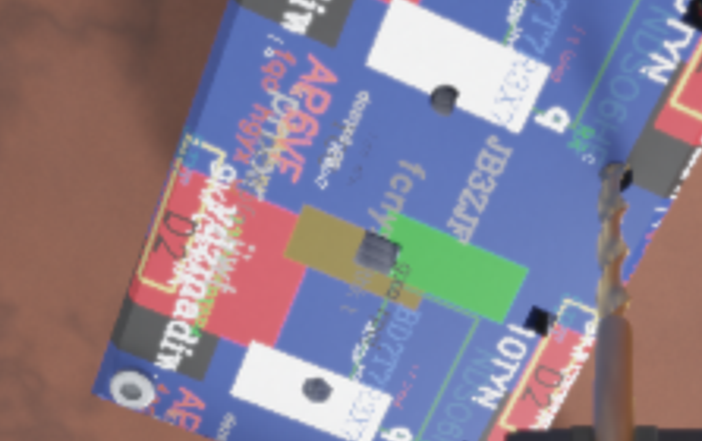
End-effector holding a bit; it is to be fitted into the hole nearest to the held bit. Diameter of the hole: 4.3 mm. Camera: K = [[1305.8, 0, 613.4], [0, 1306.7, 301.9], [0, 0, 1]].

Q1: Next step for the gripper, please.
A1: Swing the bit's rear end 7° closer to the camera, pivoting on its leading end. Move the bit 1 mm farther from the camera. Then guide it straight in.
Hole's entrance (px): [616, 177]
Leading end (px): [613, 170]
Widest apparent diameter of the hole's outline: 33 px
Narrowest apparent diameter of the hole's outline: 31 px
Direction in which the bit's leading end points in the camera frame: [0.00, -0.58, 0.82]
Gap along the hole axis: 0 mm
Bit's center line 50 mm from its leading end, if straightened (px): [612, 372]
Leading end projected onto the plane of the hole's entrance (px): [613, 169]
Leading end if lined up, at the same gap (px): [616, 178]
